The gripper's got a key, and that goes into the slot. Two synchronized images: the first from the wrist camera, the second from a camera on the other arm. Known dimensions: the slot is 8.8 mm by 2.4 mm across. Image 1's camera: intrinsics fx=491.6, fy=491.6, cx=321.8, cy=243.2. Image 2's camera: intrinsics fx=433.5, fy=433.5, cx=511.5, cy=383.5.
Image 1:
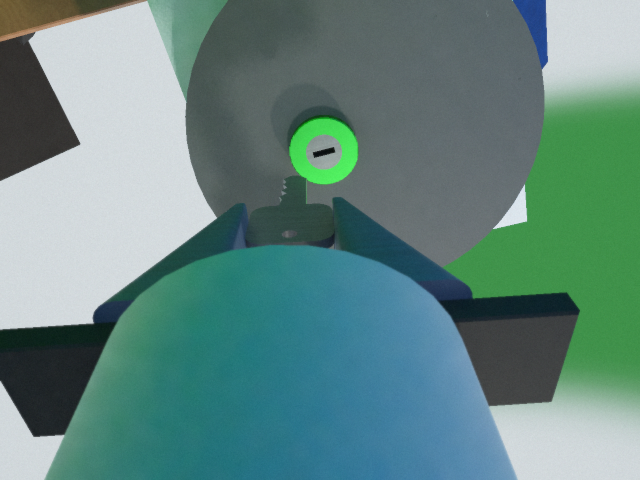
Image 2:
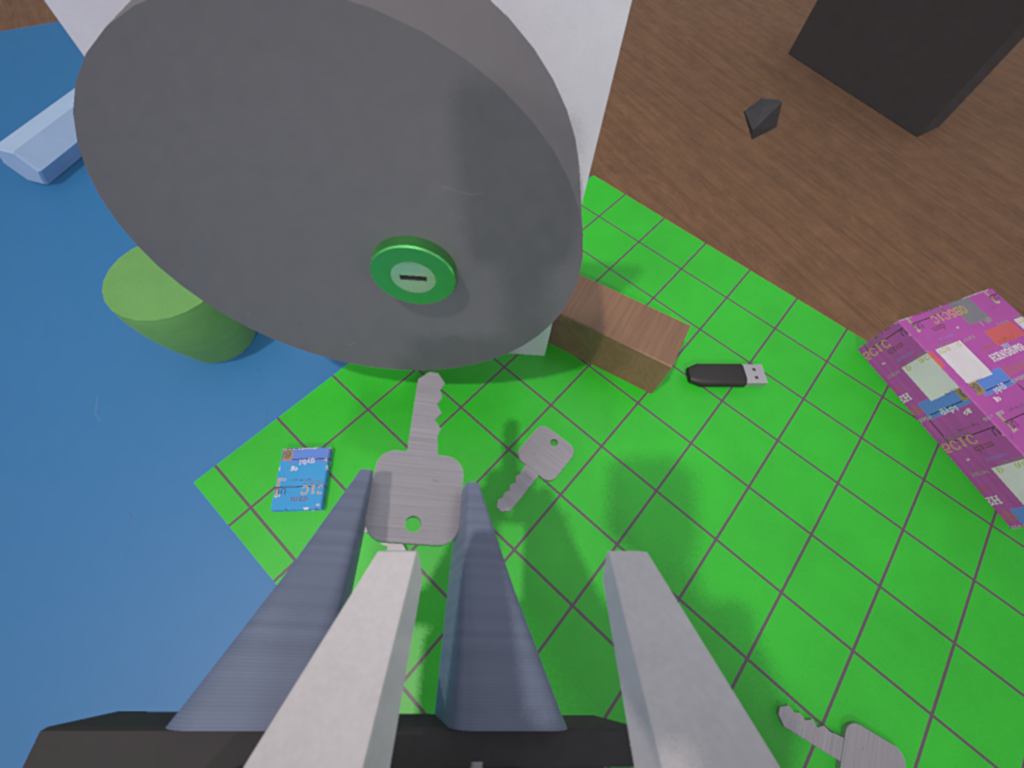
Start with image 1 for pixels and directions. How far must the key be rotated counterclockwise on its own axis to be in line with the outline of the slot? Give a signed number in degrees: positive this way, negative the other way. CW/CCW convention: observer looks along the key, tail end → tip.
12
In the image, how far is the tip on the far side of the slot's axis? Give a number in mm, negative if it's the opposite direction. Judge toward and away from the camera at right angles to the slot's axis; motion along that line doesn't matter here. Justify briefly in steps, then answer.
Image 1: tip at (294, 178), slot at (324, 152)
Image 2: tip at (433, 374), slot at (413, 278)
Let g be the gap along the axis, d the offset away from image 1's camera, and s the offset to the right in image 1
s ≈ -10.7 mm
In image 1 it looks 7.7 mm out along the axis: 0.31 g + 0.95 d + 0.08 s = 7.7
In image 2 it looks 26.0 mm out along the axis: 0.77 g - 0.64 d = 26.0
Solving: g = 32.5 mm, d = -1.6 mm
Answer: -1.6
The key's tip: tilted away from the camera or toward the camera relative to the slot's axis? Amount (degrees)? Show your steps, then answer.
If it were straight, the key would be seen about 21° from end-on
It's seen about 21° from end-on
Its tail end leans 21 - 21 = 0°
Answer: 0°
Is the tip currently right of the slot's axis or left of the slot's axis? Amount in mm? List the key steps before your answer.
Tip at (294, 178), slot at (324, 152)
Gap along the axis ≈ 32.6 mm
Pushed straight in, it lands at (296, 148)
Its miss has a component of 27.2 px left
Scale that way ≈ 2.54 px/mm
Offset = 27.2 / 2.54 = 10.7 mm
Answer: Left, 10.7 mm
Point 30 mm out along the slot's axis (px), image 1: (326, 179)
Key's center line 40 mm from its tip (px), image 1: (290, 232)
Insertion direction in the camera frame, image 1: [-0.02, -0.48, 0.88]
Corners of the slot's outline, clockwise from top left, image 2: (399, 274), (426, 276), (427, 281), (400, 279)
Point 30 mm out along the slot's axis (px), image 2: (398, 357)
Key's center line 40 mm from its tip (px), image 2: (414, 510)
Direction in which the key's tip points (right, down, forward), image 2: [0.04, -0.88, 0.47]
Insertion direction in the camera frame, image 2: [0.04, -0.88, 0.47]
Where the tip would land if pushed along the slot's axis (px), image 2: (445, 288)
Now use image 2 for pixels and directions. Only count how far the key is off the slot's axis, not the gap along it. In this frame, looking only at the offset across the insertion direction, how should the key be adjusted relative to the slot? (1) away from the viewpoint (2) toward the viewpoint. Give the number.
2
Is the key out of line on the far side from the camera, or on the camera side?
On the far side from the camera, 2.1 mm.
